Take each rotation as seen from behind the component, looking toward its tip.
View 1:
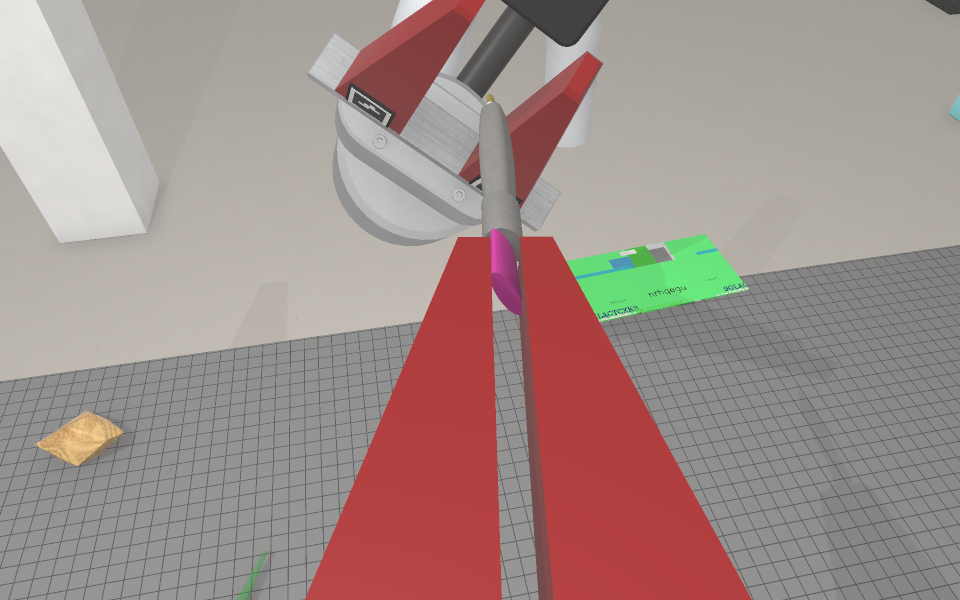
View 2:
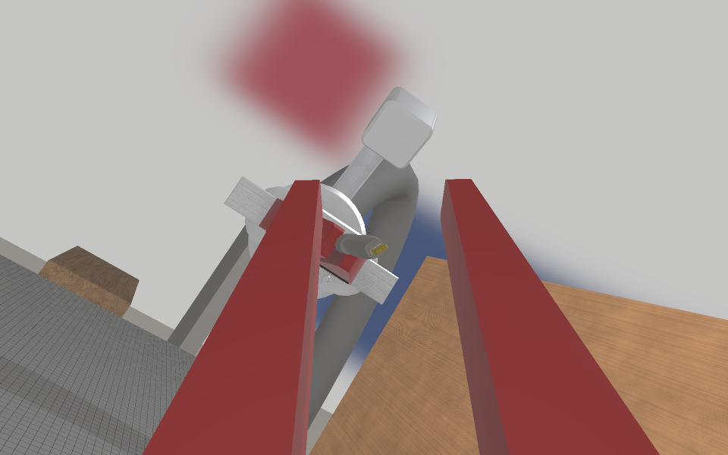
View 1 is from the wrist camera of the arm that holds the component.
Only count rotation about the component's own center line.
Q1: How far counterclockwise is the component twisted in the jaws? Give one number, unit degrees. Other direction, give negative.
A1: 27
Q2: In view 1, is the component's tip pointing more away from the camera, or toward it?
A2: away
